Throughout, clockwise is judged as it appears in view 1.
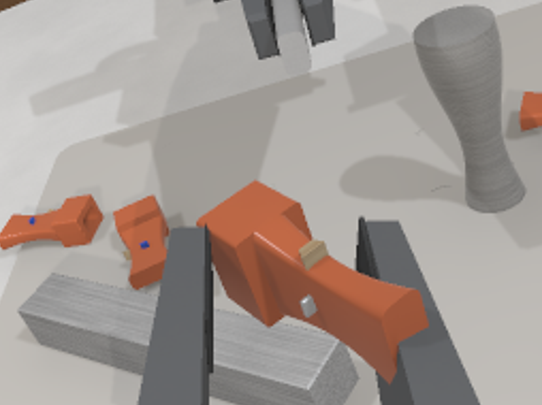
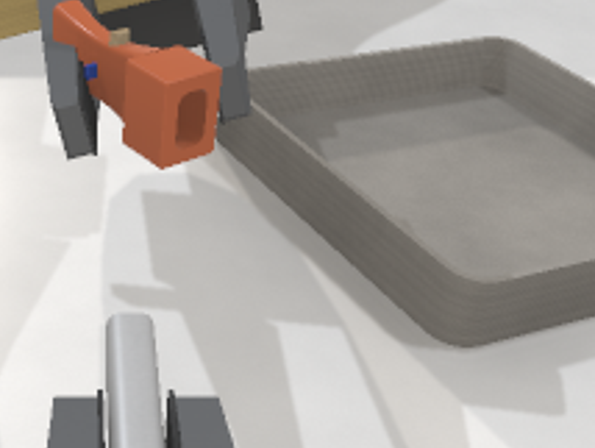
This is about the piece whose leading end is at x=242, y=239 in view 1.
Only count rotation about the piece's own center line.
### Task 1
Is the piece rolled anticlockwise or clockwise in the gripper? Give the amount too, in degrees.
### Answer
19.6 degrees anticlockwise

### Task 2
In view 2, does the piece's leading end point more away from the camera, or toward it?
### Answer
toward
